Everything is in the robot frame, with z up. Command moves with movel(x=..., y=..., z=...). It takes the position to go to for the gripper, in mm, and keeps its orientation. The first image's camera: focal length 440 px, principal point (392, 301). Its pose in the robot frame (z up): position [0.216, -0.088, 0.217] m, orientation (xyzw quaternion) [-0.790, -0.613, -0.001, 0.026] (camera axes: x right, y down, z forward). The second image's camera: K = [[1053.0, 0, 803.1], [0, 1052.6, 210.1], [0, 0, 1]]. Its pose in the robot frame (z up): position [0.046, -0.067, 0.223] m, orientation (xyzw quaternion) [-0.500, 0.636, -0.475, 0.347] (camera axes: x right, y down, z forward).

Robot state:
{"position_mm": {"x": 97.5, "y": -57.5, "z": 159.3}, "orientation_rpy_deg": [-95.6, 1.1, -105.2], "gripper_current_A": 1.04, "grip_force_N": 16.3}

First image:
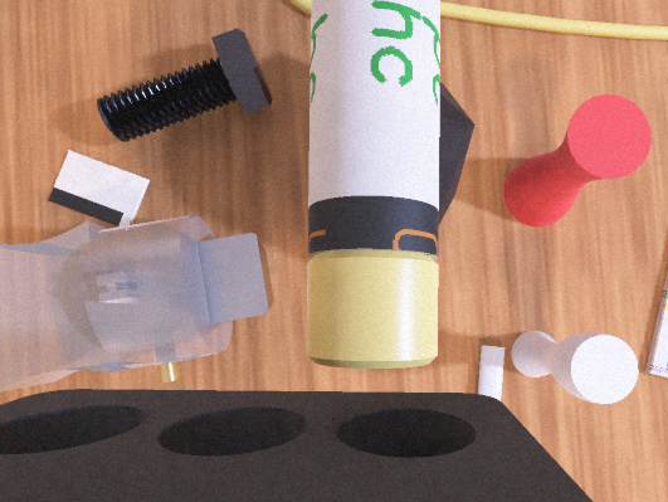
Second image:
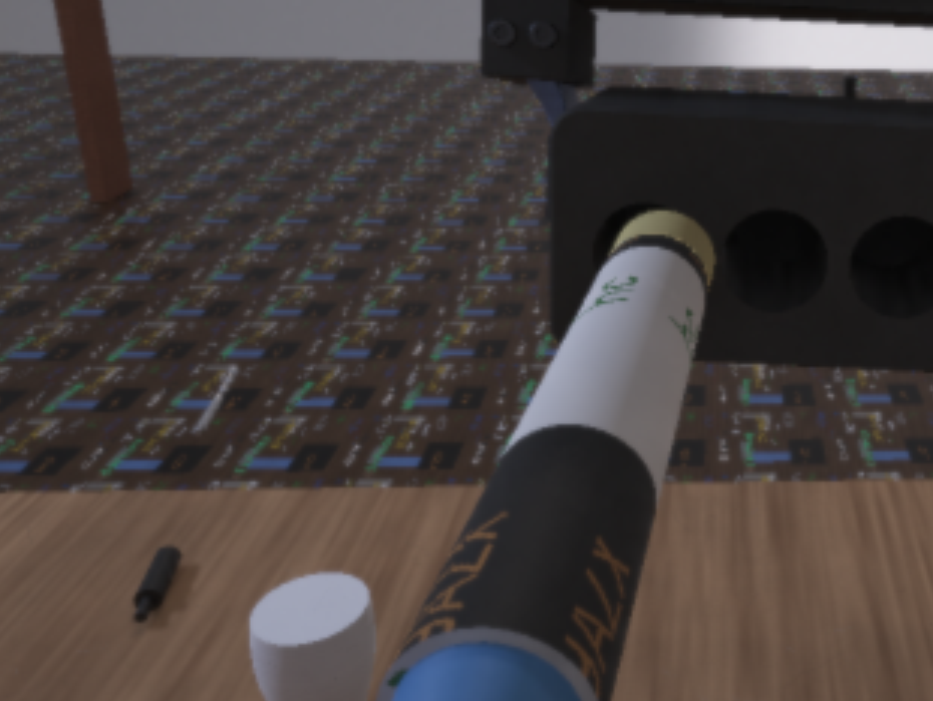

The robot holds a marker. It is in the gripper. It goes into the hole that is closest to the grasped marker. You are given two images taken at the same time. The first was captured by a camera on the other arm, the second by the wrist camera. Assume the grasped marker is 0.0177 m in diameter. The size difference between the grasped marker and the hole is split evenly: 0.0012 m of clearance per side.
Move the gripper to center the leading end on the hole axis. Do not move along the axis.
movel(x=98.5, y=-52.8, z=156.7)
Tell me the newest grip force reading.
16.3 N
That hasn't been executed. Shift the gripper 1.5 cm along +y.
movel(x=97.5, y=-42.5, z=159.3)
